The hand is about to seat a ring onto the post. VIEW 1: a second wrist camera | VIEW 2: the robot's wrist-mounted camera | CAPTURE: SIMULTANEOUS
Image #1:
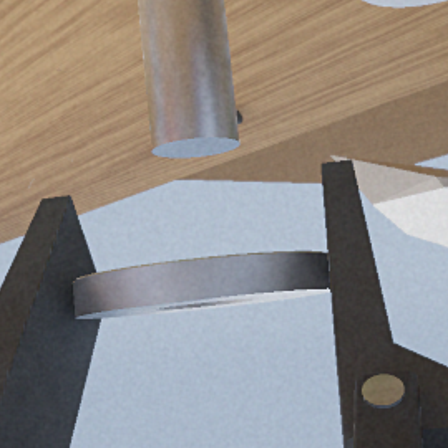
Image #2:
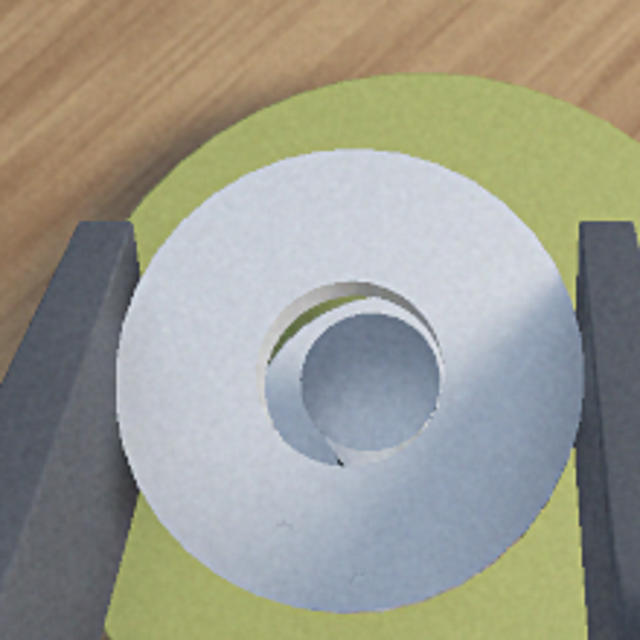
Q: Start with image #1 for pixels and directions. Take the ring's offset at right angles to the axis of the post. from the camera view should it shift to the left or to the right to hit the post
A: to the right
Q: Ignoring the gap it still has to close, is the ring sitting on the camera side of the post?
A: Yes
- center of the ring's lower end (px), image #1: (203, 268)
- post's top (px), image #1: (196, 148)
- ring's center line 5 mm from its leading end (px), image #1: (206, 300)
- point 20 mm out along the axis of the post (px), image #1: (208, 266)
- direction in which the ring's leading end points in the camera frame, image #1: [-0.11, -0.98, 0.13]
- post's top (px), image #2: (370, 381)
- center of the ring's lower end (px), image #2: (354, 383)
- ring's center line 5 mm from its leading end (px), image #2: (350, 374)
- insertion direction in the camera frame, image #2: [0.00, 0.23, 0.97]
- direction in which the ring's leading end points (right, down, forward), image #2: [0.00, 0.23, 0.97]
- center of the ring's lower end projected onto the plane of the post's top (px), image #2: (370, 416)
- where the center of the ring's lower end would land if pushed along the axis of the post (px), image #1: (191, 143)
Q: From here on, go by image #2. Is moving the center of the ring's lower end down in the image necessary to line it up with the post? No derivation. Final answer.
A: no
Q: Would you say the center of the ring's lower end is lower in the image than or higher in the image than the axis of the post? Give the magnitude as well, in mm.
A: 3.7 mm lower
